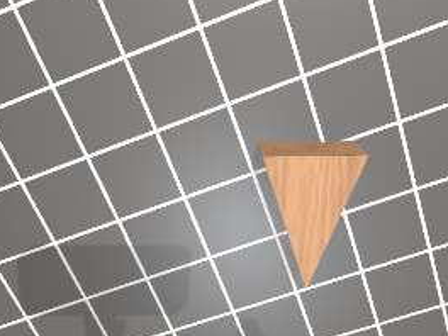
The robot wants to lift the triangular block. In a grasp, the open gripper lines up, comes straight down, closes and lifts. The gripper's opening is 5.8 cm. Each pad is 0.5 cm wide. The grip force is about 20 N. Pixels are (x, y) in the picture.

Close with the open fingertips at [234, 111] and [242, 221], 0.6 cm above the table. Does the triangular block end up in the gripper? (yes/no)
no
